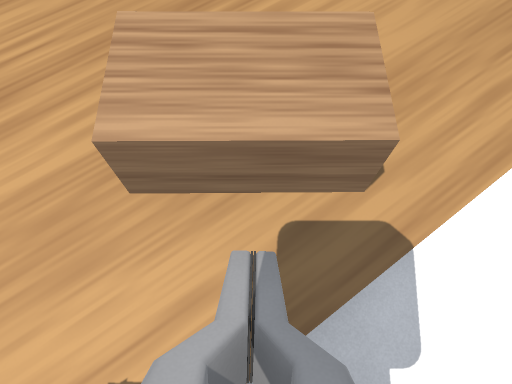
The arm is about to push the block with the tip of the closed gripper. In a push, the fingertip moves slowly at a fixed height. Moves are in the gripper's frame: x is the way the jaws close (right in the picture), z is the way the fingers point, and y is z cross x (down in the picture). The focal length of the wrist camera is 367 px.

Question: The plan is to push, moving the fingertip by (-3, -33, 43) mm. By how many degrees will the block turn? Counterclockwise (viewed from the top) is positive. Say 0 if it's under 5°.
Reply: 0
